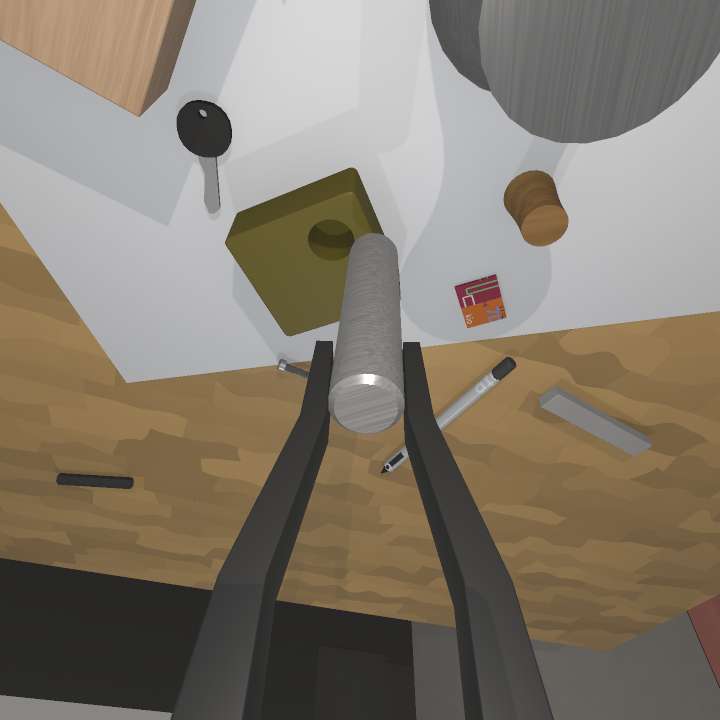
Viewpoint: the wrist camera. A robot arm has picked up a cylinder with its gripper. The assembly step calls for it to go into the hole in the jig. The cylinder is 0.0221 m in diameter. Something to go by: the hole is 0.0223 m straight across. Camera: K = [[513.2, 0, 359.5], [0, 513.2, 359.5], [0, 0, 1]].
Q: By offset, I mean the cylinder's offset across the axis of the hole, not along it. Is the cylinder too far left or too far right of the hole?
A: right

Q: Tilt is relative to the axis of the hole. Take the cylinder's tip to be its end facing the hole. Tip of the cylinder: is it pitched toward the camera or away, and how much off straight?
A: Away, 9°

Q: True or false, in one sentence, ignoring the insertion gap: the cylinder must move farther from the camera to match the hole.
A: True, it must move farther from the camera.

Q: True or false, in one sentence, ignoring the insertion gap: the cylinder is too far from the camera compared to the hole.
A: False, it is not too far from the camera.

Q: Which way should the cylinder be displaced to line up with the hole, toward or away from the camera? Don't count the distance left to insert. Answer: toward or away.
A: away

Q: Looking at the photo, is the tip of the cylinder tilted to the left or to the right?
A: To the right.

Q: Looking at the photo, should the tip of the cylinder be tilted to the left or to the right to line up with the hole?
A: To the left.

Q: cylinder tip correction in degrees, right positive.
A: -2
